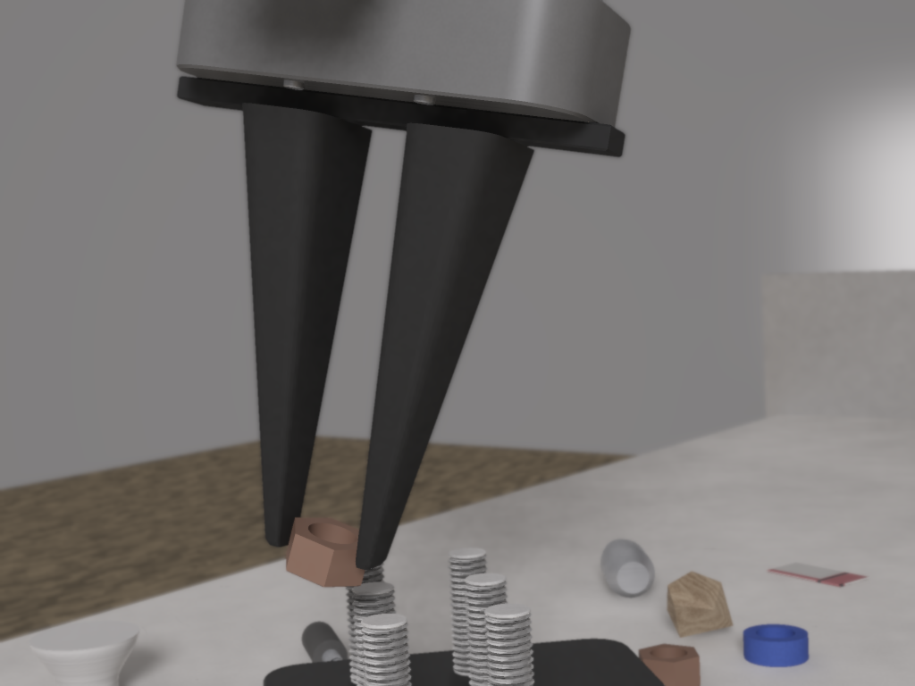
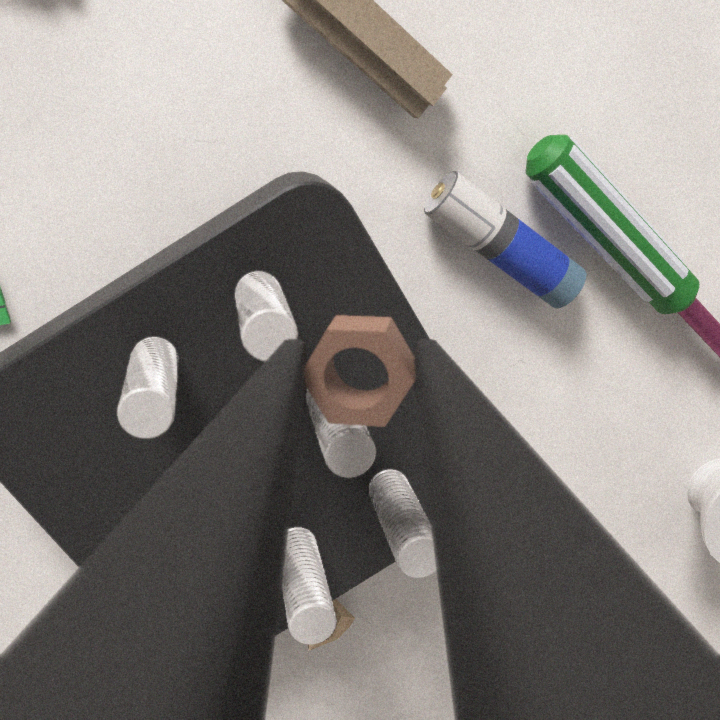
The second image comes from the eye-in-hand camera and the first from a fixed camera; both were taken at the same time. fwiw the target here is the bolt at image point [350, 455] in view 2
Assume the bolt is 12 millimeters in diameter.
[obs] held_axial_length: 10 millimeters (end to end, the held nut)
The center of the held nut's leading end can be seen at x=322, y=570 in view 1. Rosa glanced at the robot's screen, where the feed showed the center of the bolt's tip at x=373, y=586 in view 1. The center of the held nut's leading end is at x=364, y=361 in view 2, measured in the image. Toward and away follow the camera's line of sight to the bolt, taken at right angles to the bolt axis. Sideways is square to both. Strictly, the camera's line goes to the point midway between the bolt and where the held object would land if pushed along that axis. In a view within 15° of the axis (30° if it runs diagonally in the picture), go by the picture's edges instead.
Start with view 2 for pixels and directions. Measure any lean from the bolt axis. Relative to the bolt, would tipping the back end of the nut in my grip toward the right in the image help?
Yes

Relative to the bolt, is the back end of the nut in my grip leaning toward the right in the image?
No

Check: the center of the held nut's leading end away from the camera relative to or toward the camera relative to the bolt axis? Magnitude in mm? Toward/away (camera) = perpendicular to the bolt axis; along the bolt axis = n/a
toward, 23.8 mm

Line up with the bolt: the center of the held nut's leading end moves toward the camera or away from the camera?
away

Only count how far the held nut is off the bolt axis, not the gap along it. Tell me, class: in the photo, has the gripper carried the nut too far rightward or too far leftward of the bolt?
It has carried it too far rightward.

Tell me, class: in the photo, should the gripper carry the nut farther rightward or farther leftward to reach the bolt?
It should carry it farther leftward.

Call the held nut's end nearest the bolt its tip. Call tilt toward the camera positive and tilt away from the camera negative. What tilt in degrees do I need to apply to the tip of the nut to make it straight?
+8°

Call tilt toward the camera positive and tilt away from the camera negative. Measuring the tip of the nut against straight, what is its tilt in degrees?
-8°
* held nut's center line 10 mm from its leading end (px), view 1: x=332, y=534
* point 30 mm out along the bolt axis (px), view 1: x=367, y=477
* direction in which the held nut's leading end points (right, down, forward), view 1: [-0.26, 0.94, 0.20]
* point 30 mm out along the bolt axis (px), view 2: x=378, y=524
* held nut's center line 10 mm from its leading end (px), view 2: x=356, y=378
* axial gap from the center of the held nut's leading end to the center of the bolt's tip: 10.8 mm
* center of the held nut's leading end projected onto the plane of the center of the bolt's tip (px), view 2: x=354, y=345
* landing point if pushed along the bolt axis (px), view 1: x=324, y=612

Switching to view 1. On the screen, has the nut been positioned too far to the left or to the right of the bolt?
It has been positioned too far to the left.
